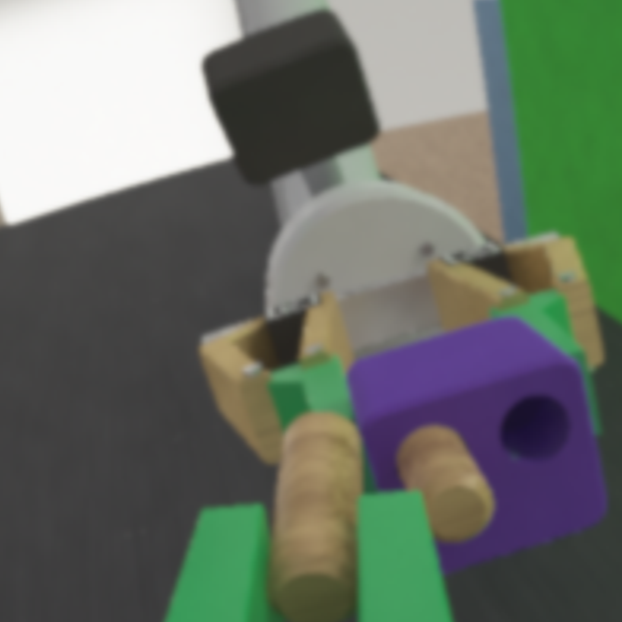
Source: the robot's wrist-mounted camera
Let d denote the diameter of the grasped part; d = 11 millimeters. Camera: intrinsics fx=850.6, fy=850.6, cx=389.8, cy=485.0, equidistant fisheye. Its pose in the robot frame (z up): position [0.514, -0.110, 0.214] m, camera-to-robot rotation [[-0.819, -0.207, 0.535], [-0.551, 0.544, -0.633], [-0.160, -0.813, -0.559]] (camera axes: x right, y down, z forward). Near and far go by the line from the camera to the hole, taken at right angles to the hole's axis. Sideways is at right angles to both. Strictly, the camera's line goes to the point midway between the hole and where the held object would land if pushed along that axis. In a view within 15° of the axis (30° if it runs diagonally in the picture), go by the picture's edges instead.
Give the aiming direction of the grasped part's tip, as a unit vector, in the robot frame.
[0.59, -0.80, -0.02]
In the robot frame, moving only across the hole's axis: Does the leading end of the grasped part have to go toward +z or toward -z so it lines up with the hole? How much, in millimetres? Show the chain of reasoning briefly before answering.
Move to the right ≈ 29.5 mm, along [-0.67, -0.69, 0.27]
Move further from the camera ≈ 17.7 mm, along [-0.31, -0.07, -0.95]
z: 29.5 × 0.27 + 17.7 × -0.95 = -8.8 mm
=> 8.8 mm -z
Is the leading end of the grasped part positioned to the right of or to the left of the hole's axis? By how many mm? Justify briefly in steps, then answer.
Tip at [322, 440], hole at [535, 429]
Gap along the axis ≈ 7.8 mm
Pushed straight in, it lands at [319, 423]
Its miss has a component of 189.5 px to the left
Scale that way ≈ 6.42 px/mm
Offset = 189.5 / 6.42 = 29.5 mm
=> 29.5 mm left
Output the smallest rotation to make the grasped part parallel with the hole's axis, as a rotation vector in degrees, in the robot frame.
[7, 5, 6]
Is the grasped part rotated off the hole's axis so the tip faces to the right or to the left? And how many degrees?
9° right
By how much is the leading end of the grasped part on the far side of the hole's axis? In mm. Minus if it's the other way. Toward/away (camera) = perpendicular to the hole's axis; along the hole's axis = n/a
-17.7
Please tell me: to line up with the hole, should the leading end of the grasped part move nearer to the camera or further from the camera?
Further
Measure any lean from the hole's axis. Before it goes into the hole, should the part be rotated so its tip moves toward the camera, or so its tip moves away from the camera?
It should be rotated so its tip moves away from the camera.
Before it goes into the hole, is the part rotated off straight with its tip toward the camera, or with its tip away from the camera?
It's rotated with its tip toward the camera.
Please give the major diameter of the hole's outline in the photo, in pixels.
74
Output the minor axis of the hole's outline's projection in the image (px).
66
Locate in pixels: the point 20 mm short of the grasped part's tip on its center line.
[318, 520]
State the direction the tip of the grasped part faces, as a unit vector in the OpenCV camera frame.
[-0.04, -0.55, 0.84]
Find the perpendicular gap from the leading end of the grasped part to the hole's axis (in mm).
34.4
